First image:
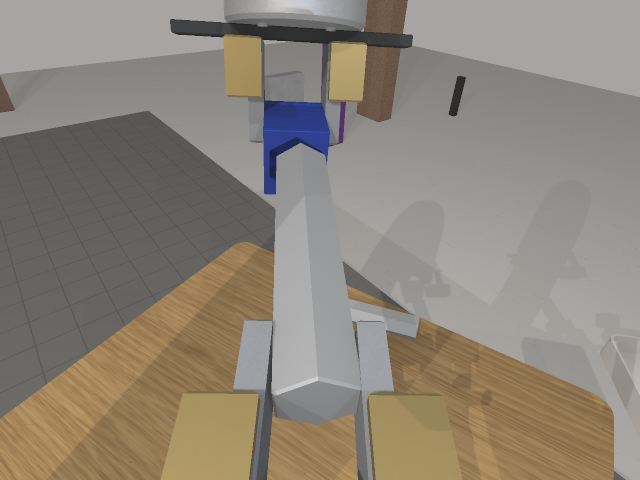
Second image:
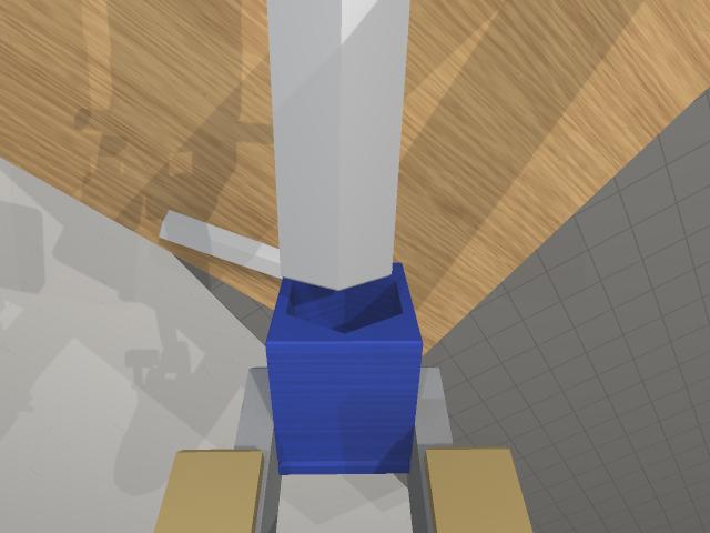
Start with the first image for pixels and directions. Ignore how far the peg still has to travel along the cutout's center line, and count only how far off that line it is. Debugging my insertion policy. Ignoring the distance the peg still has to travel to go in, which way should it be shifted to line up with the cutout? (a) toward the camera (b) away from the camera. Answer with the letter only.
b

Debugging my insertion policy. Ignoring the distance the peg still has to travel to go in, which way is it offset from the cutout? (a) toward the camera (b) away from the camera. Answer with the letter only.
a

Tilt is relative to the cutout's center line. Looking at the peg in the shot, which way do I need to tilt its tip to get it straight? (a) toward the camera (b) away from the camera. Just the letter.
b

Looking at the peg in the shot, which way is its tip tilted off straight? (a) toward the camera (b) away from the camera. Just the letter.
a

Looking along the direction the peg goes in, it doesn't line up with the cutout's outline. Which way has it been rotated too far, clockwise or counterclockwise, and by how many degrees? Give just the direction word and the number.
counterclockwise 4

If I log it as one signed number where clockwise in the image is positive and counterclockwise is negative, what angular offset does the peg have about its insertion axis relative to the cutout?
-4°

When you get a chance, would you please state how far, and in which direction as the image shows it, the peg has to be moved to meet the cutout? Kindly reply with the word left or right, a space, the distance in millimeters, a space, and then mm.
left 2.7 mm

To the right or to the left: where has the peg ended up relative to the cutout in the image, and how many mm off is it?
To the right, 2.7 mm

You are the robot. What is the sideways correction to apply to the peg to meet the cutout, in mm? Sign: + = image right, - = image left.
-2.7 mm
